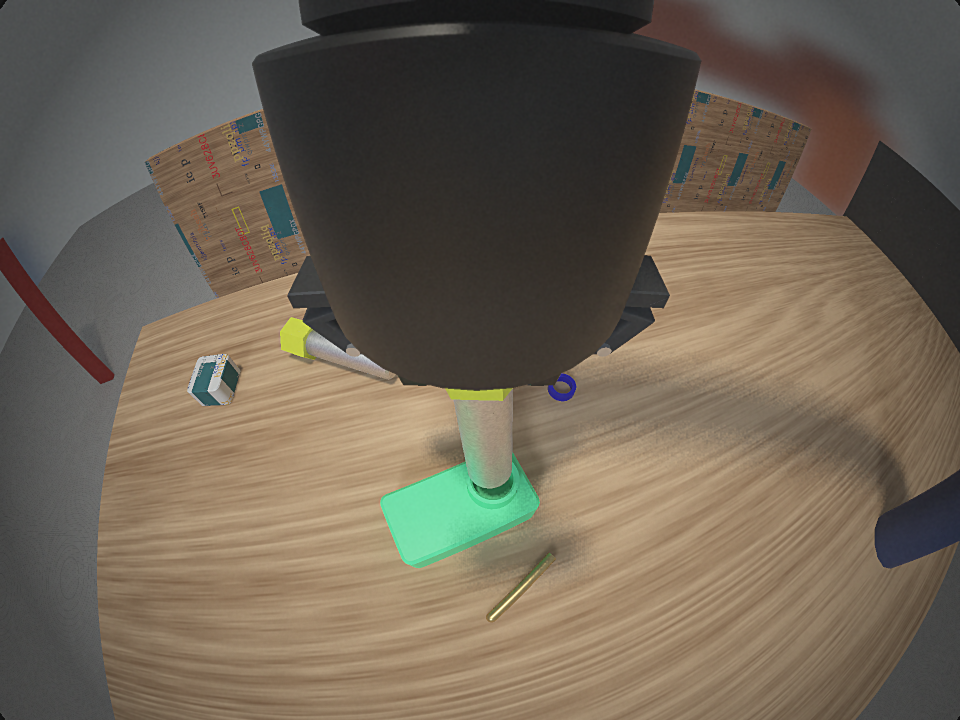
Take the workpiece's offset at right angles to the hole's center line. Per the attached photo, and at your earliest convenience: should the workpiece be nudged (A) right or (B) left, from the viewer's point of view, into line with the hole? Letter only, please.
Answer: A

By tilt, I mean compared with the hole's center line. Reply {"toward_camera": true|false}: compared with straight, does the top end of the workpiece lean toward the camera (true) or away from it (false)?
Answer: {"toward_camera": false}

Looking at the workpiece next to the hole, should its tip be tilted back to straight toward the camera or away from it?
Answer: Its tip should be tilted back away from the camera.

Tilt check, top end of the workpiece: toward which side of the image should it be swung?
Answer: Right

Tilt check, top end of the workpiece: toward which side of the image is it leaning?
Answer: Left

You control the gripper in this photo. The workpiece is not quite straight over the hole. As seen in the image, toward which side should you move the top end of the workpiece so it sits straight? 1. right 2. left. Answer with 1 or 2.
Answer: 1
